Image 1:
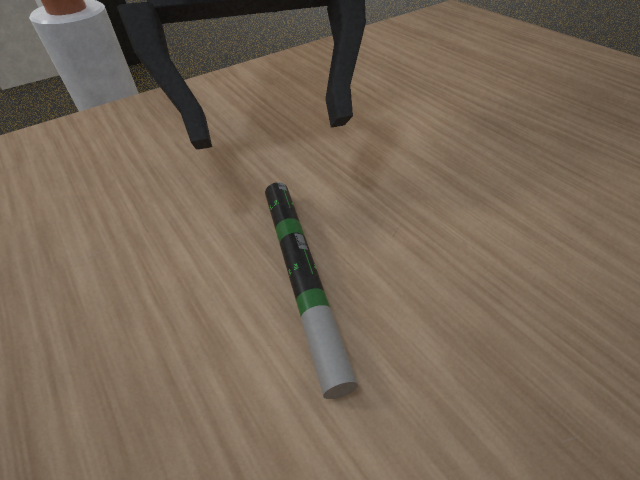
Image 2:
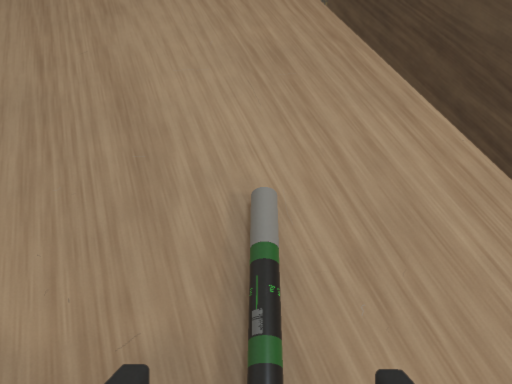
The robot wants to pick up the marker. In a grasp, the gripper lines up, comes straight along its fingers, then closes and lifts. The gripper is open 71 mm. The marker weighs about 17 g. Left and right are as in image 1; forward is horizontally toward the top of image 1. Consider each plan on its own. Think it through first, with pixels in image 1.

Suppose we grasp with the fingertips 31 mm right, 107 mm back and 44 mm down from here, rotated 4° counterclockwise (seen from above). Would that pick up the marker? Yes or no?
Open fingertips: (257, 366) and (401, 318)
Their height above the table: 15 mm
Way in: clear.
The fingers overlap it by 12 mm from their tips.
Width at the pads: 15 mm
Once gripped, the pads press on it about 5° from head-on.
Weight: about 17 g
Center of mass: (301, 270)
The pads can hold that.
Answer: Yes

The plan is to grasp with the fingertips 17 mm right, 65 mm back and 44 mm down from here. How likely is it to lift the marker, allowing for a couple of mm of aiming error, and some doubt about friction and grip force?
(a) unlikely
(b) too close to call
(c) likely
Open fingertips: (237, 285) and (366, 256)
Their height above the table: 15 mm
Way in: clear.
The fingers overlap it by 12 mm from their tips.
Width at the pads: 15 mm
Once gripped, the pads press on it about 5° from head-on.
Weight: about 17 g
Center of mass: (301, 270)
The pads can hold that.
Answer: c

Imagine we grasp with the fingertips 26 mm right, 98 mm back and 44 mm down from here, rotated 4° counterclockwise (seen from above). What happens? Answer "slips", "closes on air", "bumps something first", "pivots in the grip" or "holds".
Open fingertips: (247, 348) and (387, 304)
Their height above the table: 15 mm
Way in: clear.
The fingers overlap it by 12 mm from their tips.
Width at the pads: 15 mm
Once gripped, the pads press on it about 5° from head-on.
Weight: about 17 g
Center of mass: (301, 270)
The pads can hold that.
Answer: holds

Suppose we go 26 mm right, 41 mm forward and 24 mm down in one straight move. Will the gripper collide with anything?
Path of the gripper's tip: (273, 132) to (319, 129)
Height above the table: 59 mm to 35 mm
Nothing is in the way.
Answer: No

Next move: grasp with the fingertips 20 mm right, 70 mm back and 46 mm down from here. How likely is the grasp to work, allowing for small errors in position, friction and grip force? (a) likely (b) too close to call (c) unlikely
Open fingertips: (243, 295) and (372, 265)
Their height above the table: 12 mm
Way in: clear.
The fingers overlap it by 16 mm from their tips.
Width at the pads: 15 mm
Once gripped, the pads press on it head-on.
Weight: about 17 g
Center of mass: (301, 270)
The pads can hold that.
Answer: a
